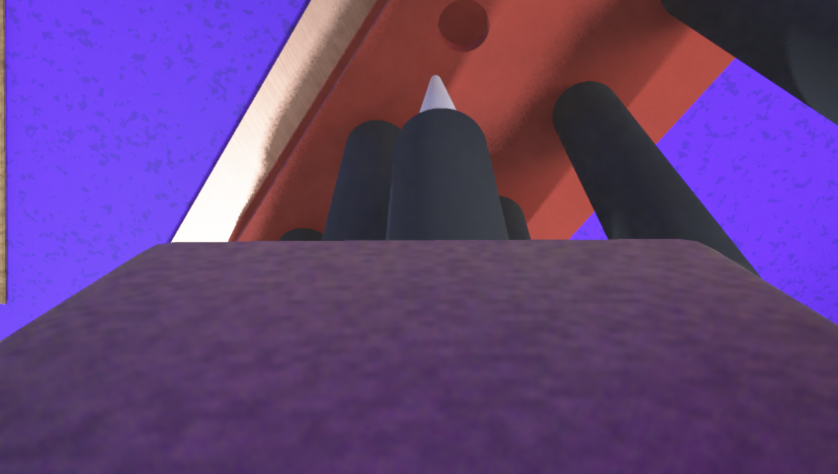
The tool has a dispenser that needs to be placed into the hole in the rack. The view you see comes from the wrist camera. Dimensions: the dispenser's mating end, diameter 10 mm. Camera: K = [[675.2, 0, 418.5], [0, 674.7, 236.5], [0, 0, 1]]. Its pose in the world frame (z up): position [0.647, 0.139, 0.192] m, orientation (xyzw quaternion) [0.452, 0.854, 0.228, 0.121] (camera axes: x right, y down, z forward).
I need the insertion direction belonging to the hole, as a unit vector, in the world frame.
[0.00, 0.00, -1.00]
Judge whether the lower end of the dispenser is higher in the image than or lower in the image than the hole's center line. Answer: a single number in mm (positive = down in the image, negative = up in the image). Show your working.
Tip at [435, 80], hole at [463, 26]
Gap along the axis ≈ 6.0 mm
Pushed straight in, it lands at [435, 71]
Its miss has a component of 45.4 px down in the image
Scale that way ≈ 4.87 px/mm
Offset = 45.4 / 4.87 = 9.3 mm
Final answer: 9.3
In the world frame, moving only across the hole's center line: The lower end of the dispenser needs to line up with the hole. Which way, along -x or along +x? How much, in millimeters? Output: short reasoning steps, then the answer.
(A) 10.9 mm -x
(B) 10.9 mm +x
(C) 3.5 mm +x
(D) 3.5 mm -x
Move right ≈ 5.7 mm, along [-0.56, 0.83, 0.00]
Move down in the image ≈ -9.3 mm, along [0.83, 0.56, 0.00]
x: 5.7 × -0.56 + -9.3 × 0.83 = -10.9 mm
Final answer: A
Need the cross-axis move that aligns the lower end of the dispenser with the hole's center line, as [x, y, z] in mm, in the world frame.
[-10.9, -0.5, 0.0]
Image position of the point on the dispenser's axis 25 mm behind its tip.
[438, 123]
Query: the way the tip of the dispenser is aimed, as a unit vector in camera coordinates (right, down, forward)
[0.00, -0.50, 0.87]
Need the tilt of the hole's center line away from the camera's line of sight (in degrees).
13
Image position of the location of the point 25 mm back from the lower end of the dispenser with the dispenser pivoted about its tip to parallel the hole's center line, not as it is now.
[438, 123]
